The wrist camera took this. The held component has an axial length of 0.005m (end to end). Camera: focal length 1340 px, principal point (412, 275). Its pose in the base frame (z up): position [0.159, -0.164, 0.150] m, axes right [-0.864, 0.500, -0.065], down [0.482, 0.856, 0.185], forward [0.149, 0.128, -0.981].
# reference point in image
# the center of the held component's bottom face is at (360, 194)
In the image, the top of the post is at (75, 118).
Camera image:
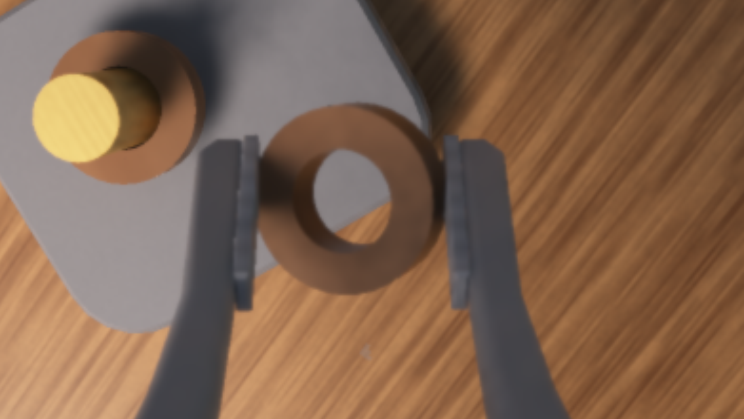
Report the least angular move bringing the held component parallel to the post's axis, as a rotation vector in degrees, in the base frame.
[-6, -11, 0]
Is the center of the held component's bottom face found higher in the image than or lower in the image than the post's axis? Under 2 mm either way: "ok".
Lower
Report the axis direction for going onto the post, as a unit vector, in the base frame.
[0.00, 0.00, -1.00]
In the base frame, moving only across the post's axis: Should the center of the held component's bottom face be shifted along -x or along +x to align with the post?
+x
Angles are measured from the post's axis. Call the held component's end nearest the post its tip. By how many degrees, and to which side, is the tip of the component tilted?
12.9° to the right
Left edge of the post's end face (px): (32, 118)
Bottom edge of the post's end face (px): (77, 162)
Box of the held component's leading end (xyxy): [276, 102, 448, 283]
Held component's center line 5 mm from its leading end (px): (341, 201)
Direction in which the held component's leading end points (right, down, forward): [0.29, -0.18, 0.94]
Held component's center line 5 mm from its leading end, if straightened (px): (354, 201)
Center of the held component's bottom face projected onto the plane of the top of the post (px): (369, 183)
